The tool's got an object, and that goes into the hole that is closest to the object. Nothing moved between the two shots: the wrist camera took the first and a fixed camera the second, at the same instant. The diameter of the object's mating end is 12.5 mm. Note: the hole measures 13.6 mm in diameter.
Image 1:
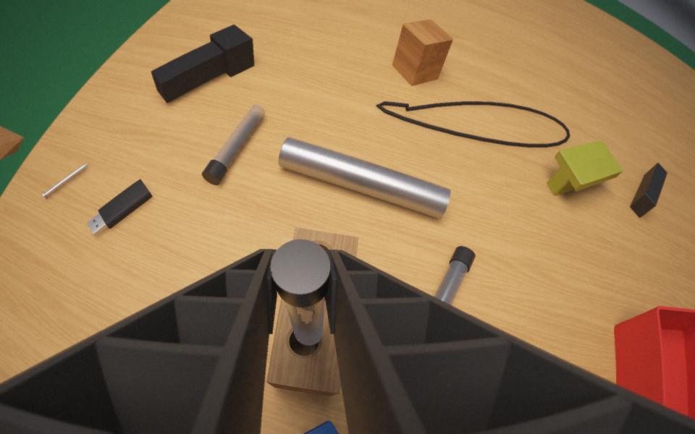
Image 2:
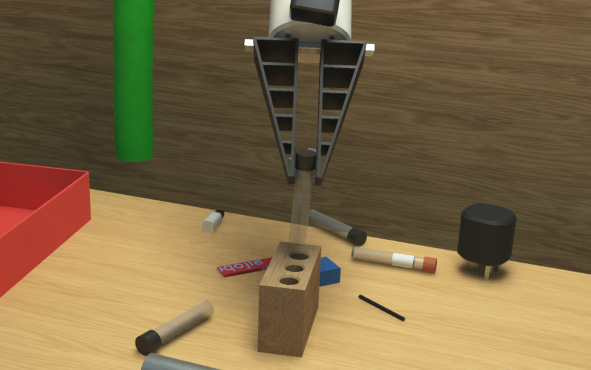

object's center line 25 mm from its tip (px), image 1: (306,316)
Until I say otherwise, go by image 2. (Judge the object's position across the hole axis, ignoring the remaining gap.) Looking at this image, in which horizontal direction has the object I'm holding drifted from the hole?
To the left.
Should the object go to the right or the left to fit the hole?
It should go to the right.
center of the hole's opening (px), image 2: (299,255)
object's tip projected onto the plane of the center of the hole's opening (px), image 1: (308,336)
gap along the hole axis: 10.9 mm
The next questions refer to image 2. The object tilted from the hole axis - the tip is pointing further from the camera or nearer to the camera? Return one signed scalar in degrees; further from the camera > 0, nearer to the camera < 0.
2.0
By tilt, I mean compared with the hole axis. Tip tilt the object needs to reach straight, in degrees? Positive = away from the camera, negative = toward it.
-2.0°
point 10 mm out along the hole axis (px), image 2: (299,243)
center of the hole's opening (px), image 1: (304,340)
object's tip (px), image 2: (297,243)
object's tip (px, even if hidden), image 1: (308,331)
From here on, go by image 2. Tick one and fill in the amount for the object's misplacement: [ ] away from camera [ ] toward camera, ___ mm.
Toward camera, 2.2 mm
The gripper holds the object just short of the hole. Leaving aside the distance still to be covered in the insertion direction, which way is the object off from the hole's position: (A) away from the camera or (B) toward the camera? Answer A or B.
B
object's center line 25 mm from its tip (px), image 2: (300,213)
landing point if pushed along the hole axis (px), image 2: (296,256)
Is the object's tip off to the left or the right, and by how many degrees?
The left, 3.0°
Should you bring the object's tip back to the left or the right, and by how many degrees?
The right, 3.0°
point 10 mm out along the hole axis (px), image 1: (304,336)
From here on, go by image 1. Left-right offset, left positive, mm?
-1.8 mm
